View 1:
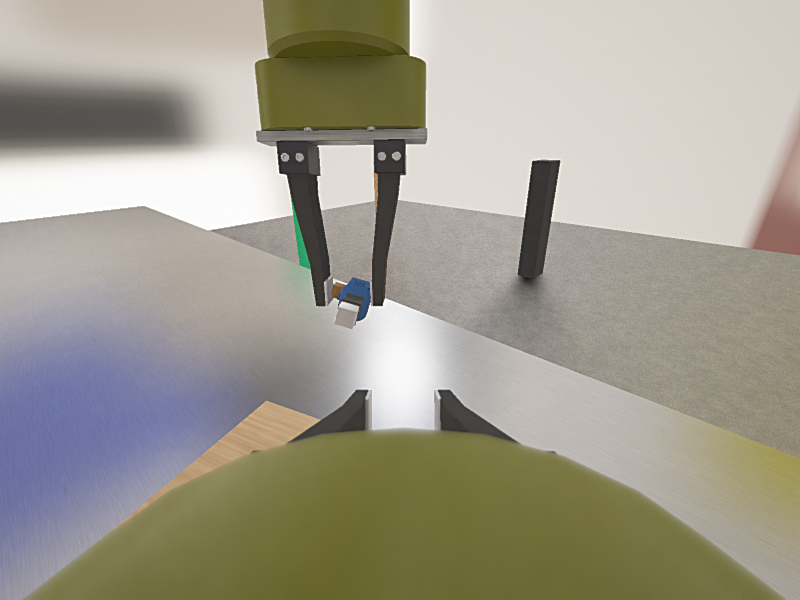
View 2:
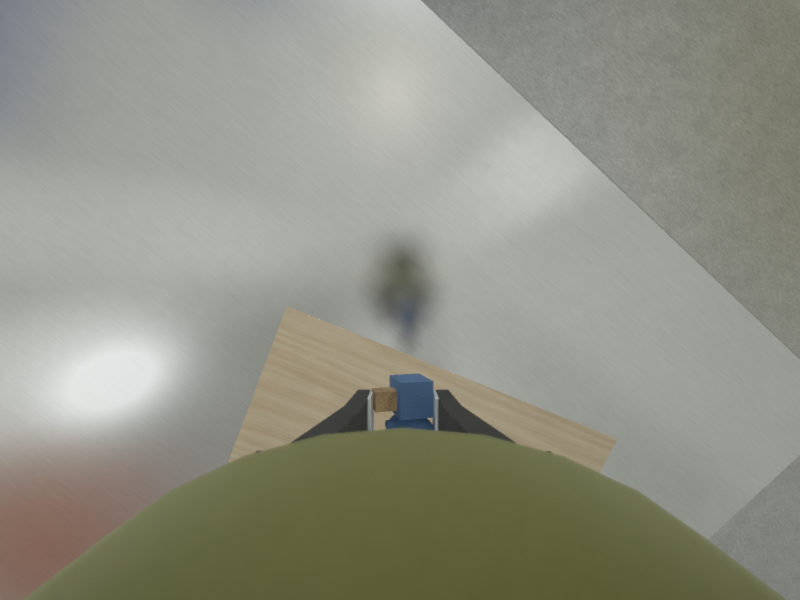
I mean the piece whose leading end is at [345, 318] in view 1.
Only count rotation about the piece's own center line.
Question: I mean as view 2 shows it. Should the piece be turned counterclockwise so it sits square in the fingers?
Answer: No
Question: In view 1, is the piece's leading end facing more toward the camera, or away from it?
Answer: Toward
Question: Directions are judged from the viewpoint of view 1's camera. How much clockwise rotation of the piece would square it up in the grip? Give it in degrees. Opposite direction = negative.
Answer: -16
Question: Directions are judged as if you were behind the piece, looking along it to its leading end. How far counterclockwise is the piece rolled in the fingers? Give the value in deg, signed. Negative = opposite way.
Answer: 16
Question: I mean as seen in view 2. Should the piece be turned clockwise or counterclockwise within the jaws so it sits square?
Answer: Clockwise
